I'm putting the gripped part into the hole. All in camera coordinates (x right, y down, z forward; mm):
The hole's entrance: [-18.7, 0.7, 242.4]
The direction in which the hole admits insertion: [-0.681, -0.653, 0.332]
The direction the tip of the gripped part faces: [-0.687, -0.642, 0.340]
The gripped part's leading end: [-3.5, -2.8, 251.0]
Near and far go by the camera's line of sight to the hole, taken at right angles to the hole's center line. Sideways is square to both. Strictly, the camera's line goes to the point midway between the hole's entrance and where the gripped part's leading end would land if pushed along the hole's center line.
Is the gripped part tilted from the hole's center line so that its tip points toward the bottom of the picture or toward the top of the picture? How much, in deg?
Down, 1°
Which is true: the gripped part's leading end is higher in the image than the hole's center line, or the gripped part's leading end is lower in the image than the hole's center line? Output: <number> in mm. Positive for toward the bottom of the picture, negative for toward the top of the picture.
-13.4
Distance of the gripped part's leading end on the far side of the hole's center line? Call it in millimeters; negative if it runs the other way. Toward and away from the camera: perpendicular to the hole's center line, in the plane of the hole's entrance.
10.6
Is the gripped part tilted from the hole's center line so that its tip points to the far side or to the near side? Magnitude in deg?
Far side, 1°
